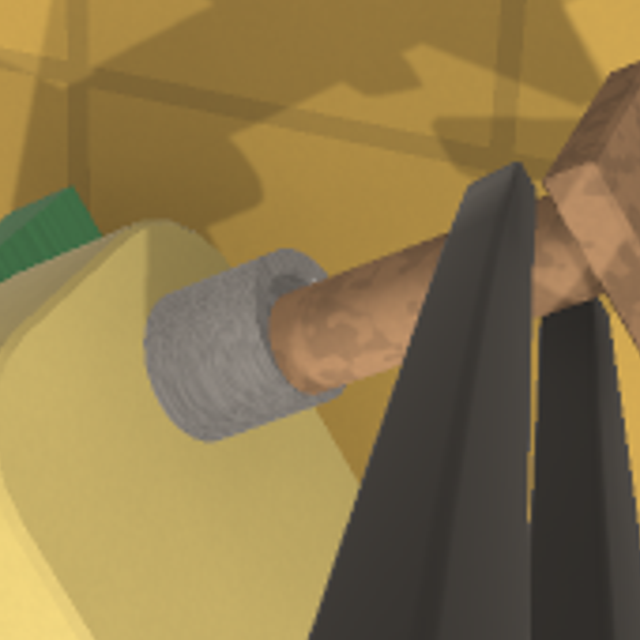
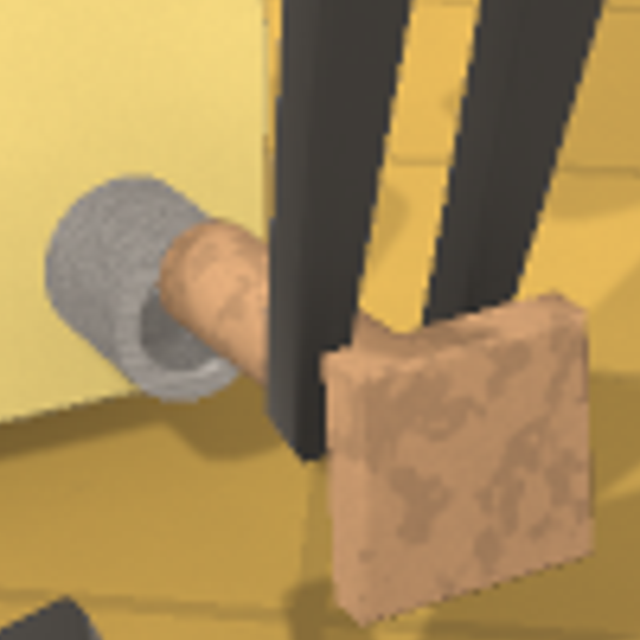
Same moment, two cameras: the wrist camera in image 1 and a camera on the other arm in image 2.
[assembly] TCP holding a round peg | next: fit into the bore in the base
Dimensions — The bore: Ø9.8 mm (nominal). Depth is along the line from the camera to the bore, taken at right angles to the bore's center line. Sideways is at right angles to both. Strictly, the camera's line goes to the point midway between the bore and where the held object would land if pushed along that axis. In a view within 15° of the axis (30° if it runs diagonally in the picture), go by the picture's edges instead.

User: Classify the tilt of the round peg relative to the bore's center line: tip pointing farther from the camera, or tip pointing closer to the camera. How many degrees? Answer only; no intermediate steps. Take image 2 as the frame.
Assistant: 1.4° farther

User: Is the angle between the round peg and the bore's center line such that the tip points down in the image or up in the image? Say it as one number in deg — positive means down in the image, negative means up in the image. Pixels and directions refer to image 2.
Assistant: 1.5

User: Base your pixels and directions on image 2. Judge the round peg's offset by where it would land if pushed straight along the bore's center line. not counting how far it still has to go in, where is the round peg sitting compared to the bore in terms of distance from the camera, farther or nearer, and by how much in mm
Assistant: nearer, 3.4 mm

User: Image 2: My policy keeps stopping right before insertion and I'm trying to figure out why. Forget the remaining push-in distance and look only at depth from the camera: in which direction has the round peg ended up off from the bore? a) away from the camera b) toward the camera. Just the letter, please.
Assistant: b

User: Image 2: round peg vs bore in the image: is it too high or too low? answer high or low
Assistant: high

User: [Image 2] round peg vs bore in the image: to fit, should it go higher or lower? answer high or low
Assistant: low
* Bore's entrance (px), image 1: [305, 324]
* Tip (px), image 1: [303, 343]
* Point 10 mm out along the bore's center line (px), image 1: [392, 291]
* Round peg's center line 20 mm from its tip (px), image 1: [484, 277]
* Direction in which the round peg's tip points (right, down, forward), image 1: [-0.83, 0.36, 0.43]
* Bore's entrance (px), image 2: [195, 317]
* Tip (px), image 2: [209, 274]
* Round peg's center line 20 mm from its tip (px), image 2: [337, 367]
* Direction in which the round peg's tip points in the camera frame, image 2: [-0.40, -0.21, 0.89]
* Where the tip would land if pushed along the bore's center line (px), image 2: [195, 263]
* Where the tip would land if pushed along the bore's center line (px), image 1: [283, 350]
